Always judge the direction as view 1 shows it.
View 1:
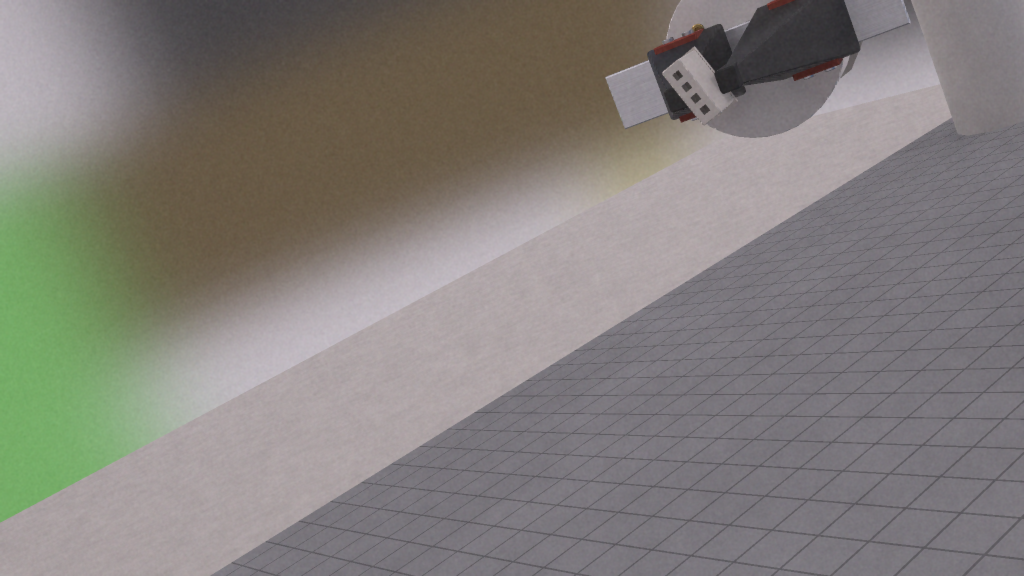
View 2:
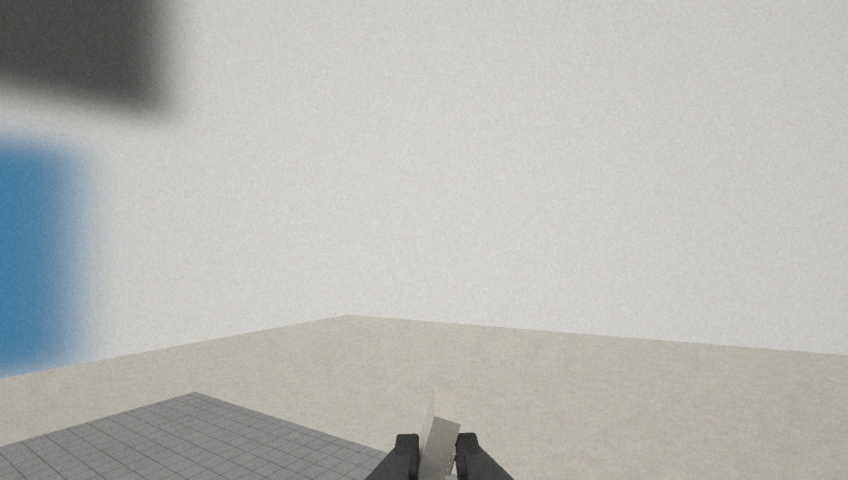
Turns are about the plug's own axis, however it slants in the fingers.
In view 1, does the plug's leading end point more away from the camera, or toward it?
toward
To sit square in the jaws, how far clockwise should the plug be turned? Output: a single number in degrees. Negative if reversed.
+19
